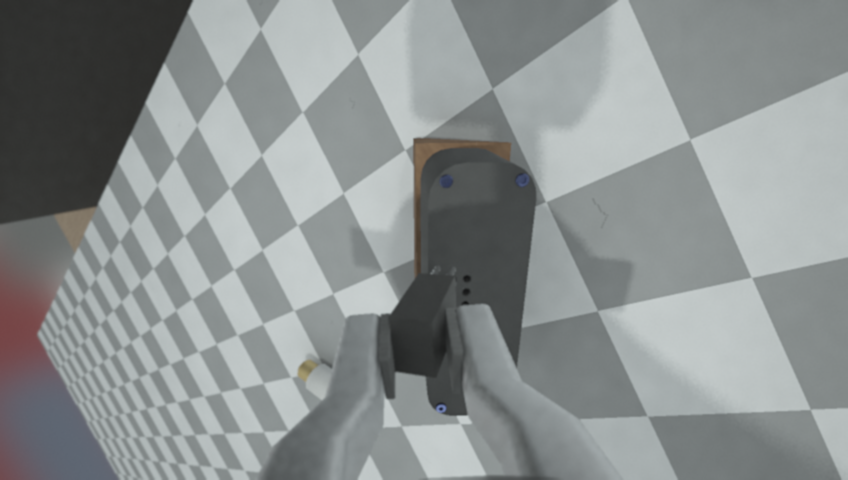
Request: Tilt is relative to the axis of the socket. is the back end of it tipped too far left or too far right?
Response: left
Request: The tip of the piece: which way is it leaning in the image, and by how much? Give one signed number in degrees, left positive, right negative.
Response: -19°
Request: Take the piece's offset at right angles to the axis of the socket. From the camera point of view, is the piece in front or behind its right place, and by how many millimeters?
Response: In front, 7.9 mm
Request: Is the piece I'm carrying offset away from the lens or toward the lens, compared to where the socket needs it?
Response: It's offset toward the lens.
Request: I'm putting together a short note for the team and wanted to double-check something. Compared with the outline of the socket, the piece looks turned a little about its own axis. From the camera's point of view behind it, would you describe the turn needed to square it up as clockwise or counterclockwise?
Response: Clockwise
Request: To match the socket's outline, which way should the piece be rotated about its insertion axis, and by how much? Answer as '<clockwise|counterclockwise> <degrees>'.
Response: clockwise 4
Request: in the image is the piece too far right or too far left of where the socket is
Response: too far left
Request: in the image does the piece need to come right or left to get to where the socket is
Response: right
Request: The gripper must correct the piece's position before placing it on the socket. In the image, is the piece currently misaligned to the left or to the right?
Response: To the left
